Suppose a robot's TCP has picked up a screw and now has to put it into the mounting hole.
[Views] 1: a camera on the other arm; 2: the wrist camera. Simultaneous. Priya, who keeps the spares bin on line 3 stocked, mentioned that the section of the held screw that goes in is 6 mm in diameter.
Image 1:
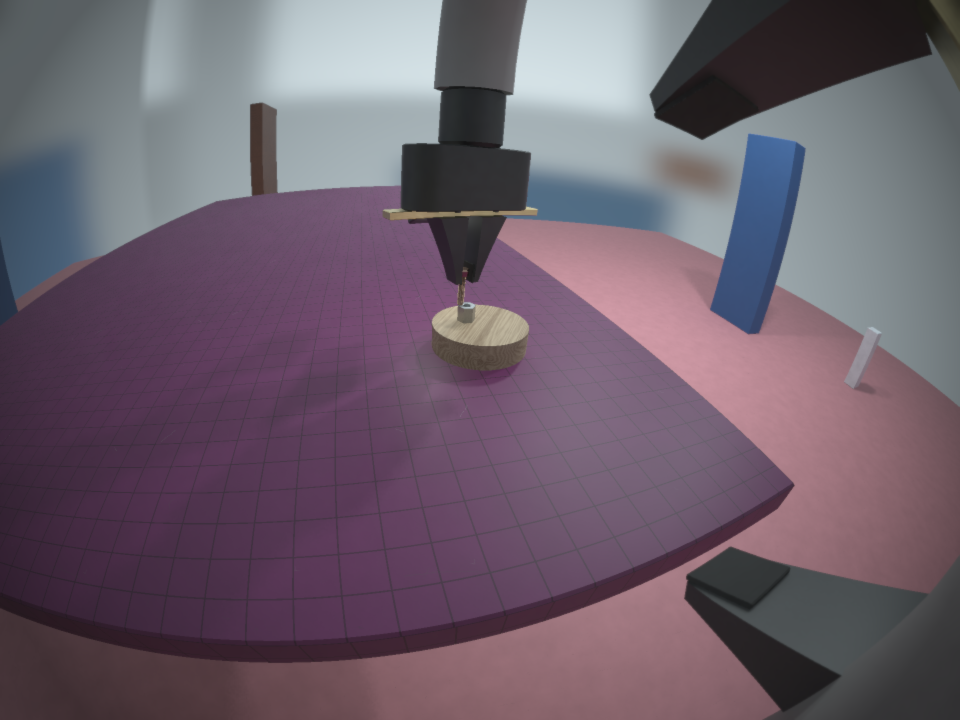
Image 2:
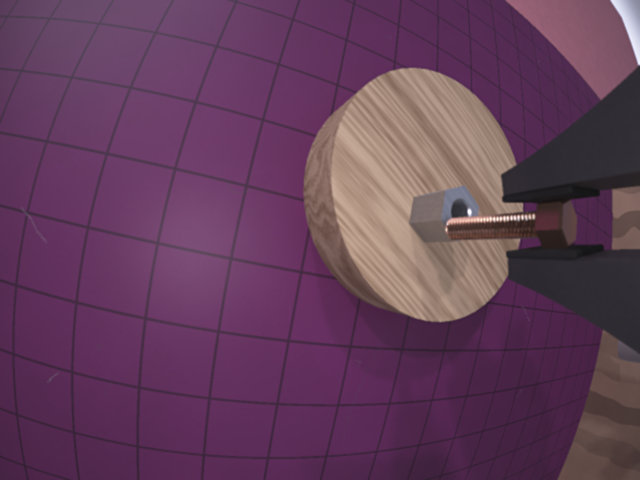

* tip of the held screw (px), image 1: [460, 304]
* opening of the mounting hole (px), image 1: [466, 305]
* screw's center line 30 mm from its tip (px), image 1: [462, 272]
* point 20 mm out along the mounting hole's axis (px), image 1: [468, 283]
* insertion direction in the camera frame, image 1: [-0.07, 0.86, 0.50]
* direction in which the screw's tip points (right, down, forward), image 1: [-0.10, 0.83, 0.55]
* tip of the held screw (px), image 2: [452, 229]
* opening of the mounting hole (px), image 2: [461, 212]
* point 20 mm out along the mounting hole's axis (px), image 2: [521, 205]
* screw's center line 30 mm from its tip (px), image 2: [556, 223]
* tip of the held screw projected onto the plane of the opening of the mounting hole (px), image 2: [451, 229]
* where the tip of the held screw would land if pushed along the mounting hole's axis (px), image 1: [460, 304]
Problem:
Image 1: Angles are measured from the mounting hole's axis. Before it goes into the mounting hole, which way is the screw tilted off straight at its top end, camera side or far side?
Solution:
Camera side
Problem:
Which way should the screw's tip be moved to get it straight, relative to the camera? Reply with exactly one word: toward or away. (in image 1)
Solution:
toward
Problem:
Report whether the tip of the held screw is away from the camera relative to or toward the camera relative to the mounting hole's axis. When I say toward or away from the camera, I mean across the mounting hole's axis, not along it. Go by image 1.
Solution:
away
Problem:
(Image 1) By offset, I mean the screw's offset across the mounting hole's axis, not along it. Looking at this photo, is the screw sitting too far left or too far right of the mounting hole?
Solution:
It's sitting too far left.
